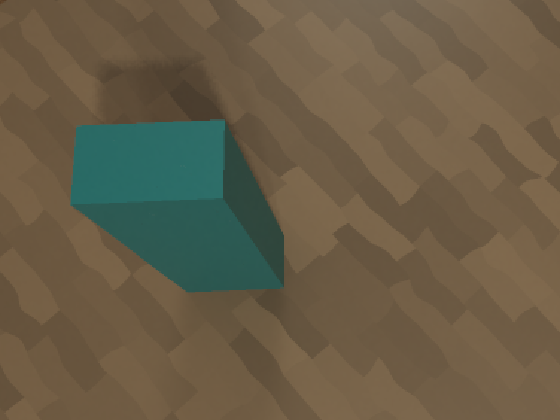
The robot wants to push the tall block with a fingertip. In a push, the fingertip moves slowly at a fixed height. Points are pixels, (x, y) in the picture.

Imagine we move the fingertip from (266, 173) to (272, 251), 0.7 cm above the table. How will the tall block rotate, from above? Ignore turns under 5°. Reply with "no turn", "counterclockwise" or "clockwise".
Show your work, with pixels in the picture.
In the picture, it goes mostly down.
The center of mass is at (202, 223). Projected to the push's height, it's at (233, 260).
The push's line passes right of the center of mass.
Pushing down, right of the center of mass, turns it clockwise.
Answer: clockwise
